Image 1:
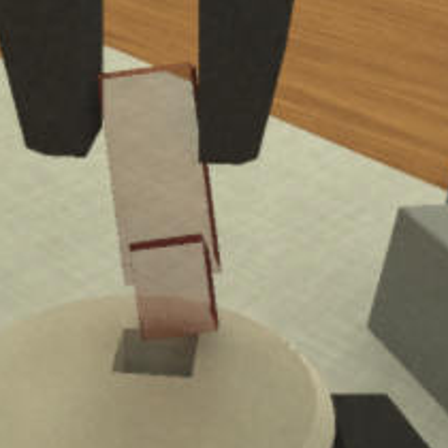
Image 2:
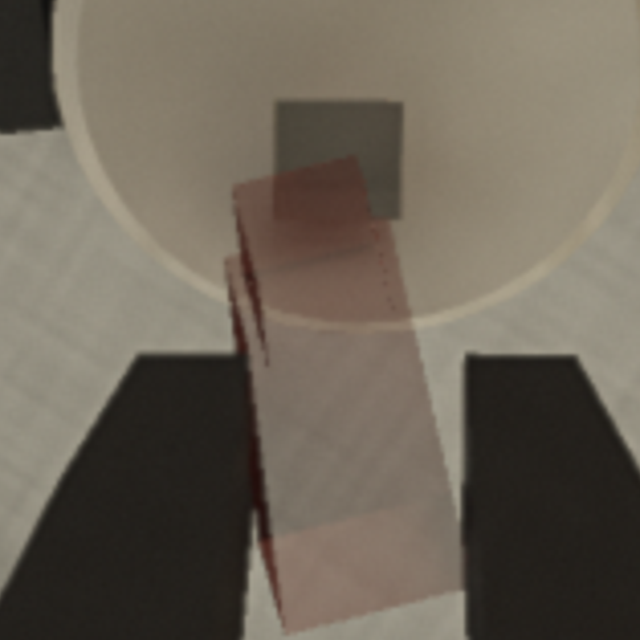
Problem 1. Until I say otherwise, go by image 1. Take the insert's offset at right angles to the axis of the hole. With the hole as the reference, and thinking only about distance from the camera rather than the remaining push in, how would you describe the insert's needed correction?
Closer to the camera
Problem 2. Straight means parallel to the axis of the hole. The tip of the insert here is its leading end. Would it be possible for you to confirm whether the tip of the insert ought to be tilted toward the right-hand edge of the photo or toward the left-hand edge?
It ought to be tilted toward the left-hand edge.
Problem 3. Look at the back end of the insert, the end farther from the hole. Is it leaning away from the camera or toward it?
Away
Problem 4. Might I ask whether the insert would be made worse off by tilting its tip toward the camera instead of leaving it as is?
Yes
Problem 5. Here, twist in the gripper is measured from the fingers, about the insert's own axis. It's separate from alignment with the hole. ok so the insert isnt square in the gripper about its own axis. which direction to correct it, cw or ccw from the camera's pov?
cw
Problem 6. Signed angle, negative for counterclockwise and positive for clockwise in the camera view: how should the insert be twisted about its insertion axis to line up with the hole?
11.5°
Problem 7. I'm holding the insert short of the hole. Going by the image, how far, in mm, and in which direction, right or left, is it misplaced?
2.7 mm, right
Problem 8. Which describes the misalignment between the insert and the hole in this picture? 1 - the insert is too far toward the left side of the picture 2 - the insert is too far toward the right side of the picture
2
